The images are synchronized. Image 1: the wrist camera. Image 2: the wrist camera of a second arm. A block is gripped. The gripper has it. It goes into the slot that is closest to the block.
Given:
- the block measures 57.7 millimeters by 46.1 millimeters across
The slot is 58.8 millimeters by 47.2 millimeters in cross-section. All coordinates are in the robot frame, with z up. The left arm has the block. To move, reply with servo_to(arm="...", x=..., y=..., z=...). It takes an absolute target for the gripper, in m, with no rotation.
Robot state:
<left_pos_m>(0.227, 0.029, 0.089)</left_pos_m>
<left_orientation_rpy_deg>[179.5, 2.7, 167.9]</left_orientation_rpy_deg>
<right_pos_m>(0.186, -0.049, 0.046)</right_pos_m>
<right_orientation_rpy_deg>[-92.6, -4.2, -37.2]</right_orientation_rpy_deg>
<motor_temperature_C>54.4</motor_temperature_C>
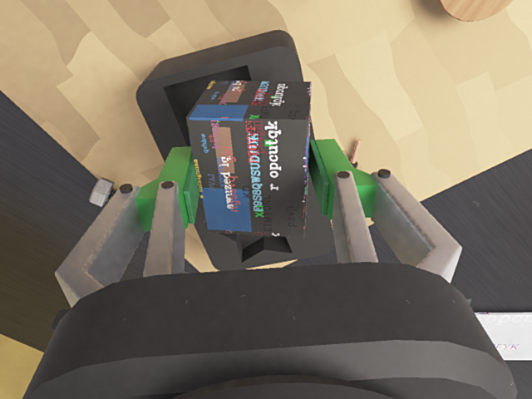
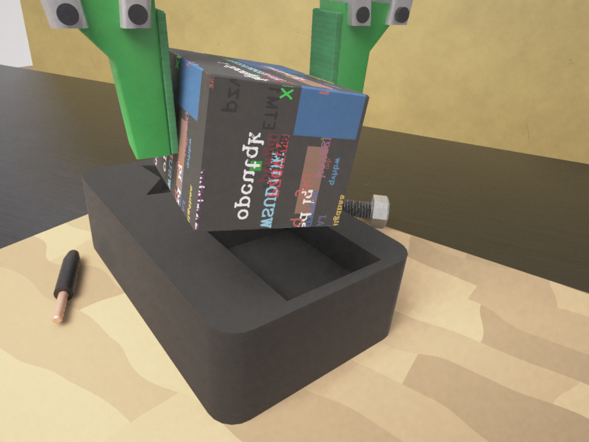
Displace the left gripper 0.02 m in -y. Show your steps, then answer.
Now at (0.227, 0.029, 0.089)
Move by (0.000, -0.020, 0.000)
x: 0.227 + 0.000 = 0.227
y: 0.029 - 0.020 = 0.009
z: 0.089 + 0.000 = 0.089
So: servo_to(arm="left", x=0.227, y=0.009, z=0.089)
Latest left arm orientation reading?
[179.5, 2.7, 167.9]
